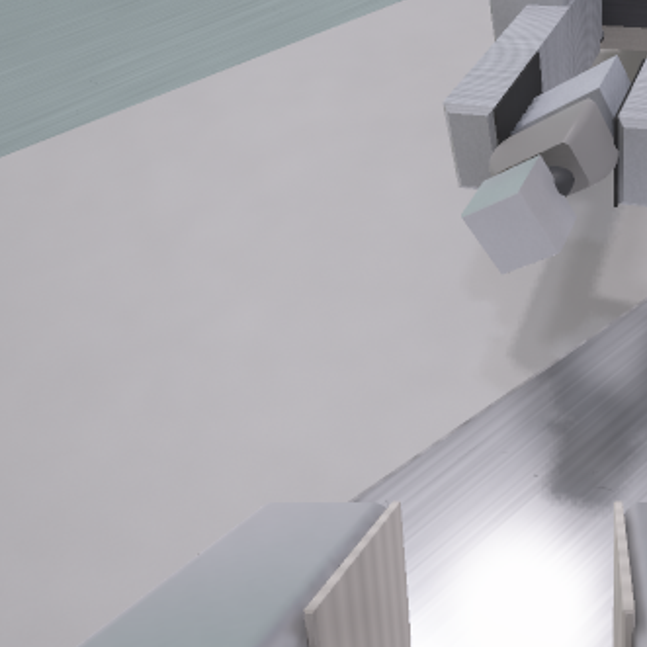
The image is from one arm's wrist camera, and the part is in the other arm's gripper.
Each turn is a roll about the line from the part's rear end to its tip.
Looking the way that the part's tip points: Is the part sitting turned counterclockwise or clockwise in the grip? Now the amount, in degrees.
Clockwise, 28°
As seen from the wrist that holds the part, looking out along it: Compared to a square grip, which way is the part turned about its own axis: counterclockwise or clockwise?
Clockwise
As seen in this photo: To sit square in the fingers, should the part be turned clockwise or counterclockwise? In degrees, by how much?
Clockwise, 28°
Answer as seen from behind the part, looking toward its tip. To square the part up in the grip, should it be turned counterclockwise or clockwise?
Counterclockwise
